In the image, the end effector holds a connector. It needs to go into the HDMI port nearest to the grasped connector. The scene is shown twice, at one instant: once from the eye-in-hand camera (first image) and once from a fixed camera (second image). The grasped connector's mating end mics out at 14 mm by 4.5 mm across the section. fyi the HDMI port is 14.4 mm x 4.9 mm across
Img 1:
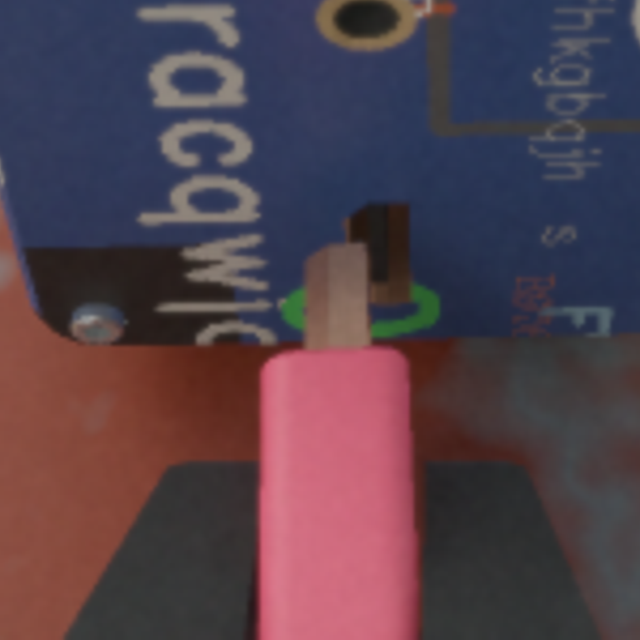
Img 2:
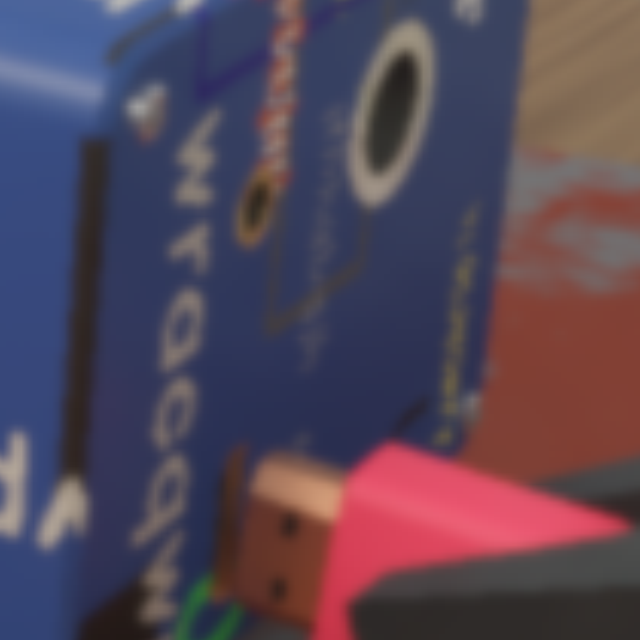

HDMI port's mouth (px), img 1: [378, 255]
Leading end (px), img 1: [338, 286]
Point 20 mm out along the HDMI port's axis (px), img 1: [376, 521]
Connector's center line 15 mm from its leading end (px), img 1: [341, 495]
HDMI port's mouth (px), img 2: [226, 527]
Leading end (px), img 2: [249, 531]
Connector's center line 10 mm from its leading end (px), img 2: [357, 569]
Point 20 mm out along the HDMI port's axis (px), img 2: [438, 589]
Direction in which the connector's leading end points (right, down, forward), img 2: [-0.87, -0.35, 0.34]
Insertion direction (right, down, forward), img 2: [-0.86, -0.31, 0.41]
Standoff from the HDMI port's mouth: 3.6 mm
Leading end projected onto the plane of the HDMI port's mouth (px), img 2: [212, 520]
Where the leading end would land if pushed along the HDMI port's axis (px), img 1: [339, 243]

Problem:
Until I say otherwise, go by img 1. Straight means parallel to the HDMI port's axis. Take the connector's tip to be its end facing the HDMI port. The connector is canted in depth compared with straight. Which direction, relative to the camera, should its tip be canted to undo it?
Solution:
Away from the camera

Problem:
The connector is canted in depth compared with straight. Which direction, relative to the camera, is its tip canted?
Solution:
Toward the camera

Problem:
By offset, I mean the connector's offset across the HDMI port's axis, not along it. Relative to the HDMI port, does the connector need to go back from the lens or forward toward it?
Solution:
Back from the lens, 1.7 mm.

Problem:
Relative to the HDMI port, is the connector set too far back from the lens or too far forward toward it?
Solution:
Too far forward toward the lens, 1.7 mm.
